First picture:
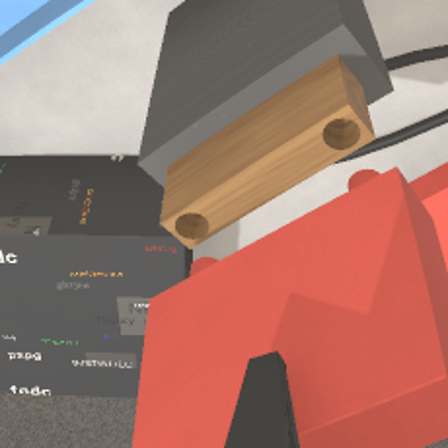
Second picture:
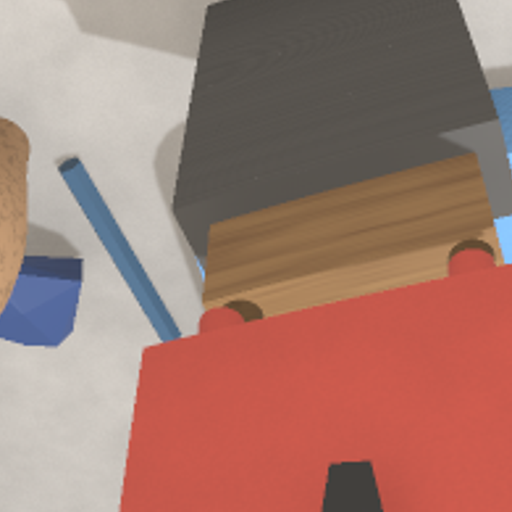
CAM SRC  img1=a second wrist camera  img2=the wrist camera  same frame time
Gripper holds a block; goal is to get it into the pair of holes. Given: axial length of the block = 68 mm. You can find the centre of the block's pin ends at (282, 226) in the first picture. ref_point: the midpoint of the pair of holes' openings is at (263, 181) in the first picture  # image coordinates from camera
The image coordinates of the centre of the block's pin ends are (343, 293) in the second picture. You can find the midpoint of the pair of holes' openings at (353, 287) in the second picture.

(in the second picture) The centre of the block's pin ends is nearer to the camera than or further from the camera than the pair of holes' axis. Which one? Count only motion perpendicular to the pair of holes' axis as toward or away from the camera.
Nearer
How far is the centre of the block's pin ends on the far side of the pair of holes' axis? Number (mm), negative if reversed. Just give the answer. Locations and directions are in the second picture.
-7.4
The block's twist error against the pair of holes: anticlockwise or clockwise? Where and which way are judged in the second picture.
The twist error is clockwise.
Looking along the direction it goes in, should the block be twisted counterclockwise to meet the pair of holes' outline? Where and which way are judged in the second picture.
Yes.
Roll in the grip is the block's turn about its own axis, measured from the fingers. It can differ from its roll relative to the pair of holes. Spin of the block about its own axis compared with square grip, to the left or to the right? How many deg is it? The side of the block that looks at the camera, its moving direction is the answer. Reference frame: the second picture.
Left, 11°
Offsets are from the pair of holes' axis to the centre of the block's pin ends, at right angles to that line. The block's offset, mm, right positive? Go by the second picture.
-1.9 mm
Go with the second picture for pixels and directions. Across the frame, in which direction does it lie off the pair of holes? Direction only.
left
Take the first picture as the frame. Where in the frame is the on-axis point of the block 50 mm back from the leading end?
(291, 390)
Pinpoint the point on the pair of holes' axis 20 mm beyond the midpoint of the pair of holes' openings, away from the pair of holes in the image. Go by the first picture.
(264, 233)
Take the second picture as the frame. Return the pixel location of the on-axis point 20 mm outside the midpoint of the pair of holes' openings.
(358, 358)
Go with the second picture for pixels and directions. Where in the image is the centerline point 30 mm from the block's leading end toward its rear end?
(350, 415)
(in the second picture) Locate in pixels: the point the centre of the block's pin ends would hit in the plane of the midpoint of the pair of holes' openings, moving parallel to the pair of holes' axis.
(341, 258)
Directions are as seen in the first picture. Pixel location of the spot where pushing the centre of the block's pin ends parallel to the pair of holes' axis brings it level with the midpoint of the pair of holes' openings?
(281, 200)
